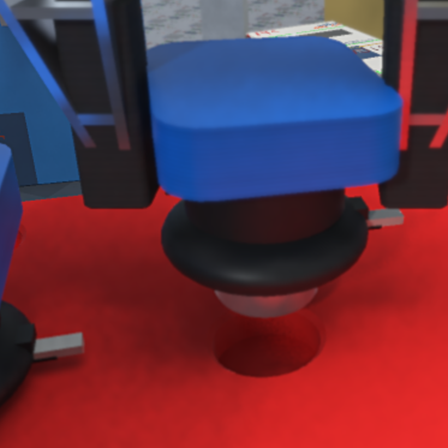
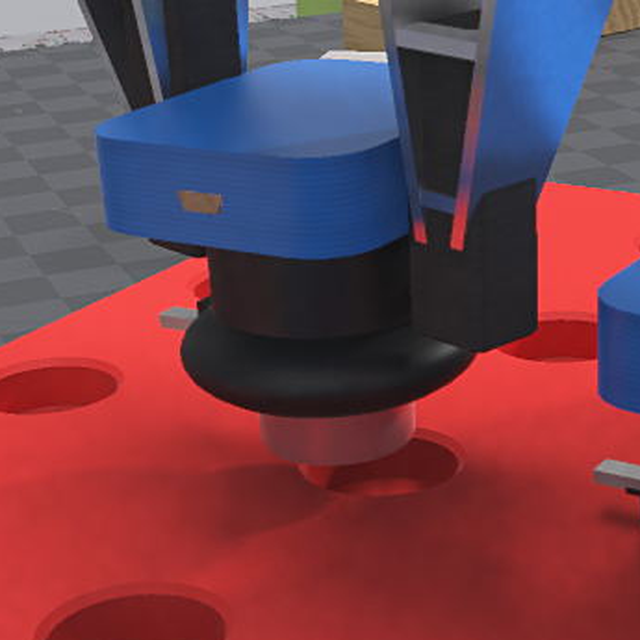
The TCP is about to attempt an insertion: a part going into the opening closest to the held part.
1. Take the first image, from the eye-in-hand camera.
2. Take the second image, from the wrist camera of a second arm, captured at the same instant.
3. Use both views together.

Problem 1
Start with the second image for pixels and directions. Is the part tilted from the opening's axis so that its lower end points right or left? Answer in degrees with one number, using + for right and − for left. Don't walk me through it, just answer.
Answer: 1
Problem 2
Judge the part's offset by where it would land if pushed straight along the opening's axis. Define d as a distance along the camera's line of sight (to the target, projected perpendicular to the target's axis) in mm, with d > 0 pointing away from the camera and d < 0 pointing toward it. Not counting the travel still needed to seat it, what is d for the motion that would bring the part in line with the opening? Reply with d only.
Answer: 4
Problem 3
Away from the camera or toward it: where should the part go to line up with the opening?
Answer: Away from it
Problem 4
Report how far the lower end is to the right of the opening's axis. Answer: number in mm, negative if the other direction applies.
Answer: -5
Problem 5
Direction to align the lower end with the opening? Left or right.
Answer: right
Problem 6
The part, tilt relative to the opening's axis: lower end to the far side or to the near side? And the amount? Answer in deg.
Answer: 1 degree to the near side
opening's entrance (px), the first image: (266, 336)
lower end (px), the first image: (266, 287)
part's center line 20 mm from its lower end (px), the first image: (265, 182)
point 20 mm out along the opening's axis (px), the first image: (261, 231)
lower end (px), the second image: (339, 436)
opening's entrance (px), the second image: (382, 459)
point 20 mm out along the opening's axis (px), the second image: (373, 298)
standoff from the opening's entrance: 5 mm
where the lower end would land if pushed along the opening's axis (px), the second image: (341, 477)
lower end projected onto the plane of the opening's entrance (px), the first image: (267, 312)
